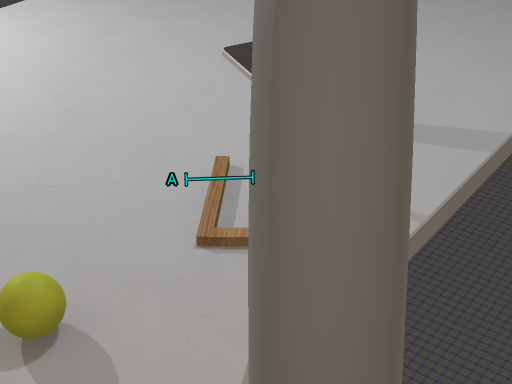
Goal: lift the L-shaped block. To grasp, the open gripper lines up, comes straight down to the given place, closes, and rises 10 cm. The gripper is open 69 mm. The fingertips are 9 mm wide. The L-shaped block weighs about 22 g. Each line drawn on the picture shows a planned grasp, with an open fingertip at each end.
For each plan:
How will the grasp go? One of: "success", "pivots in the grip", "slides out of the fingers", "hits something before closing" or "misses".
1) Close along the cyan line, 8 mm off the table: success
